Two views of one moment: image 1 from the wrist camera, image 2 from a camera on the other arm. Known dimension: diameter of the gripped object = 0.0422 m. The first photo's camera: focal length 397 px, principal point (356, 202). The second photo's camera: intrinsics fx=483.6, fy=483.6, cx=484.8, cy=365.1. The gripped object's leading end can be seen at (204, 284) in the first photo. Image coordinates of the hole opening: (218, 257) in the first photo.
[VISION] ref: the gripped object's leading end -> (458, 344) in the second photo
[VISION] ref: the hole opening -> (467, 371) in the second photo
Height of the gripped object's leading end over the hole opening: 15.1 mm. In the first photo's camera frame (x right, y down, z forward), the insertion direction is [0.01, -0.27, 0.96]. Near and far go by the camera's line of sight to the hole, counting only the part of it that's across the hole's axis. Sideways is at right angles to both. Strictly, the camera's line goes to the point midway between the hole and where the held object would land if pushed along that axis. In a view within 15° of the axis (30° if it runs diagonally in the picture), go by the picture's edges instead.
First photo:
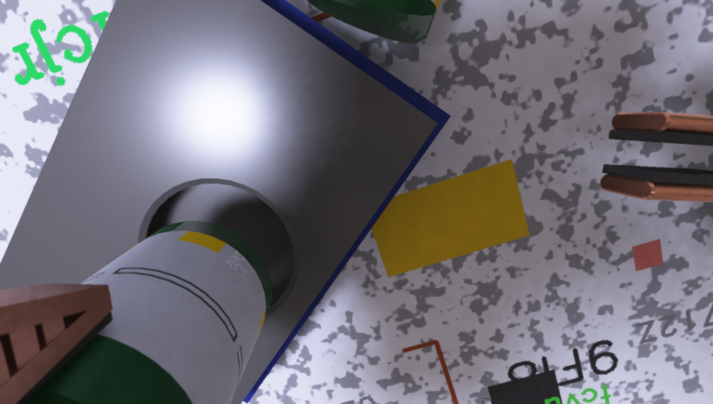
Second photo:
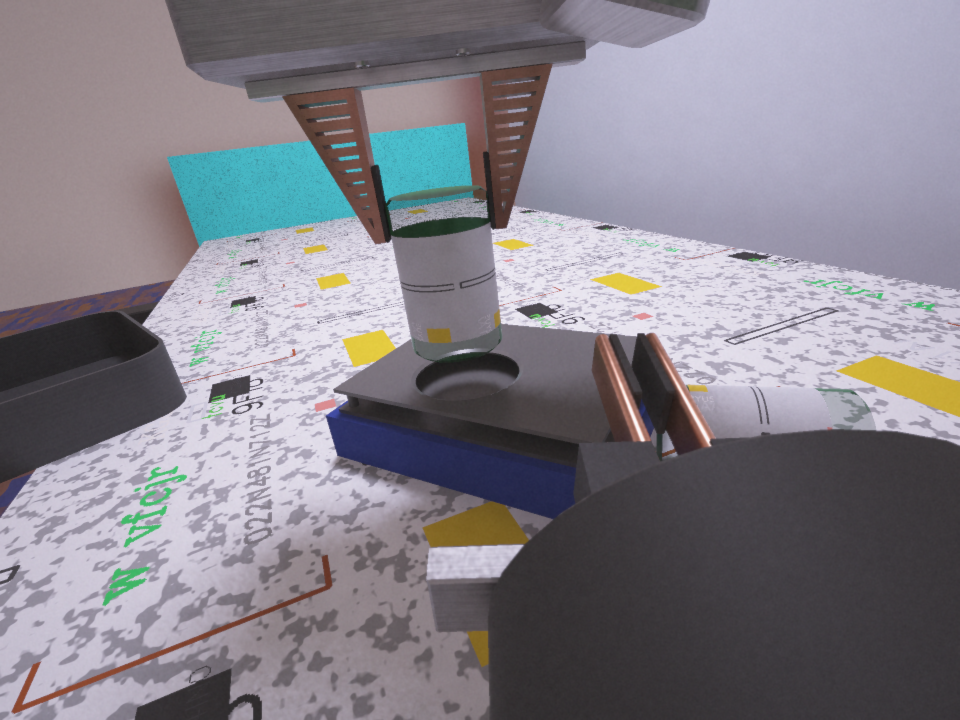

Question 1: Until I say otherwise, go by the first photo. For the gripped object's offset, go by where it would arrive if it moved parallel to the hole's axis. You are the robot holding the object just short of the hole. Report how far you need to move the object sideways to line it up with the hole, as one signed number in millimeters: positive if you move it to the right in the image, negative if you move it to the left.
-2 mm

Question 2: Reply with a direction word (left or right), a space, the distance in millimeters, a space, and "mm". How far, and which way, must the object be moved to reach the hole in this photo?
left 2 mm

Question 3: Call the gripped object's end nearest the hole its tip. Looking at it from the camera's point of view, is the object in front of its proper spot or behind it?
behind
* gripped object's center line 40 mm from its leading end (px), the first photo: (130, 376)
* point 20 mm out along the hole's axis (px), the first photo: (194, 285)
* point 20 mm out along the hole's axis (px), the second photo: (461, 333)
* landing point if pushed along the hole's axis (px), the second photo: (462, 373)
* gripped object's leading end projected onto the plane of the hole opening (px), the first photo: (221, 263)

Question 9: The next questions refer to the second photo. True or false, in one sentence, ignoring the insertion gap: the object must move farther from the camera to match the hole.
True, it must move farther from the camera.

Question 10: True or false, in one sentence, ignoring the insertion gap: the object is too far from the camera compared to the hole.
False, it is not too far from the camera.
